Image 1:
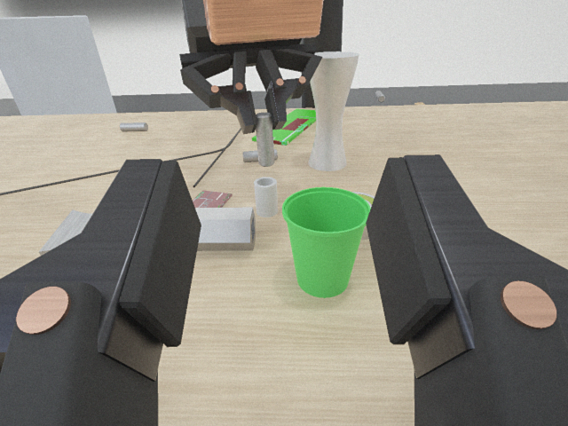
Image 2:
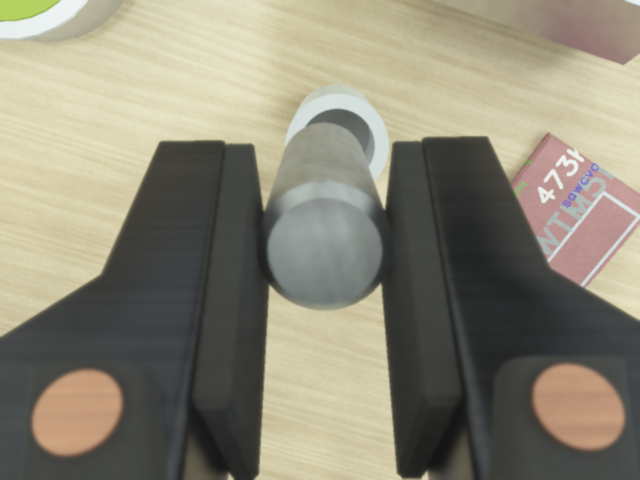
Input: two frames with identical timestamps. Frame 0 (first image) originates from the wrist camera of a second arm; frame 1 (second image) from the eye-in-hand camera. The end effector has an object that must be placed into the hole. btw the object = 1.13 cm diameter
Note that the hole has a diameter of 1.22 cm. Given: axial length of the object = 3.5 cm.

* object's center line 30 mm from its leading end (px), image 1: (263, 121)
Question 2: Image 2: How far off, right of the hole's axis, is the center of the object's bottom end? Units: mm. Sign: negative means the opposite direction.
-2.0
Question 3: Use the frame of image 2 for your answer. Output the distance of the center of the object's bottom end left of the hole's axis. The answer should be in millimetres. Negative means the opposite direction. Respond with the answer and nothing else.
2.0
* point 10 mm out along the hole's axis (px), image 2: (338, 158)
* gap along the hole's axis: 13.6 mm
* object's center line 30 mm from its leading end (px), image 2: (324, 233)
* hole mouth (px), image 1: (265, 181)
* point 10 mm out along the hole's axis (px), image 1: (264, 169)
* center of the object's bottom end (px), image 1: (266, 164)
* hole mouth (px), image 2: (337, 147)
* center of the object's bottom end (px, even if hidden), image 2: (323, 163)
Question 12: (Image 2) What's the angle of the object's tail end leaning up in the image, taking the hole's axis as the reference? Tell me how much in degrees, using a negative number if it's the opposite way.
-1.2
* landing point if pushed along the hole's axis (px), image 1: (268, 181)
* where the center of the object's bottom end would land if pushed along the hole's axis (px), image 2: (324, 147)
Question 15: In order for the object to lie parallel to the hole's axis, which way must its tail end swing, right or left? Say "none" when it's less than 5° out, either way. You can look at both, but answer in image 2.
none
